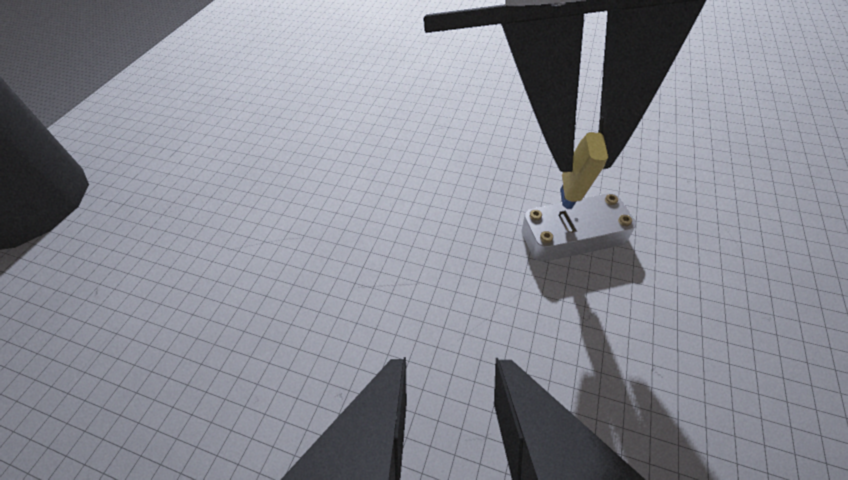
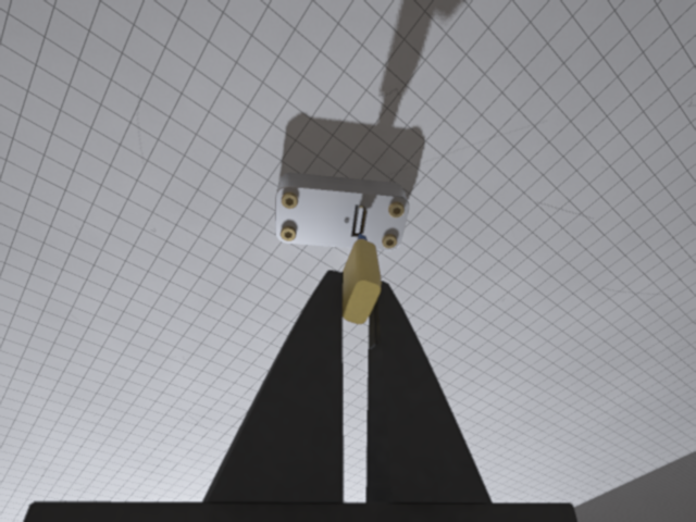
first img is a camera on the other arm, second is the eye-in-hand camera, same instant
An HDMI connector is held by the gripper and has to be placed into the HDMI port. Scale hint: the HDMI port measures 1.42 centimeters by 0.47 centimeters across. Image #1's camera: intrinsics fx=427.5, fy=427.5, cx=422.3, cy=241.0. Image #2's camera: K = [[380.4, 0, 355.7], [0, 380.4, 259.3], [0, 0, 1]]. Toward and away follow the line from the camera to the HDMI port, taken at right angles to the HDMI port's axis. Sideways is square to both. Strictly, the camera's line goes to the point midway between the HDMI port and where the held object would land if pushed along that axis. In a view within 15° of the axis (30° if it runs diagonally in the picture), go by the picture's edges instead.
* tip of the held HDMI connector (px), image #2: [358, 250]

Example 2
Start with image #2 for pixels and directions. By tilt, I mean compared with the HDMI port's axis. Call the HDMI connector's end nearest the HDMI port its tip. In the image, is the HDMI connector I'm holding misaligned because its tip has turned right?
Yes

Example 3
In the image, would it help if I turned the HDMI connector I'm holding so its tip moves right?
No

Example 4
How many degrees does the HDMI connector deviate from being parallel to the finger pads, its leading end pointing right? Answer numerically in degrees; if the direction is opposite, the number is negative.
11
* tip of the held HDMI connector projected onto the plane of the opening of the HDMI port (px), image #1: [561, 211]
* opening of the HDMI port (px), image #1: [566, 221]
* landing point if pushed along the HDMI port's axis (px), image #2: [356, 237]
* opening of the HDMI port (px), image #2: [359, 221]

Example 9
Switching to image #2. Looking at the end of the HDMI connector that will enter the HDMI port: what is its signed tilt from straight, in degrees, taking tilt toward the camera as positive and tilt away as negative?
-10°

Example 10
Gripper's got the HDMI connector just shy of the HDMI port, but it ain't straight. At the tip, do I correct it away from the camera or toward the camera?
Toward
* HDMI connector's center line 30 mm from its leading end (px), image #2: [360, 288]
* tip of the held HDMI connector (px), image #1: [565, 197]

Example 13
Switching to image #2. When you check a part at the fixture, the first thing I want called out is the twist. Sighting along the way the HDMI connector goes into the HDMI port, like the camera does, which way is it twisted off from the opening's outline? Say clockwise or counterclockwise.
clockwise

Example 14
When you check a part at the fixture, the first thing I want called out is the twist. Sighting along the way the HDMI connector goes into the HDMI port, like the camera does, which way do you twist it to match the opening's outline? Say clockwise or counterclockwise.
counterclockwise

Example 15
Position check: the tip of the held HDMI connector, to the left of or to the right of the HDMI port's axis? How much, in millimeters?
left, 2.1 mm
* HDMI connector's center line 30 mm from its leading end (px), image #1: [588, 159]
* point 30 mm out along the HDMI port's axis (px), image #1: [580, 179]
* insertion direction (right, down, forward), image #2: [-0.07, -0.58, 0.81]
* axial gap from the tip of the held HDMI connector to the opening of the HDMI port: 10.1 mm
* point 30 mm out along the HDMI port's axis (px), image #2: [366, 265]

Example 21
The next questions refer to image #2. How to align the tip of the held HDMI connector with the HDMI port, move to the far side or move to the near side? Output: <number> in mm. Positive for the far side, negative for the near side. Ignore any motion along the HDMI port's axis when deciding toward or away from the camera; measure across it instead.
-7.1
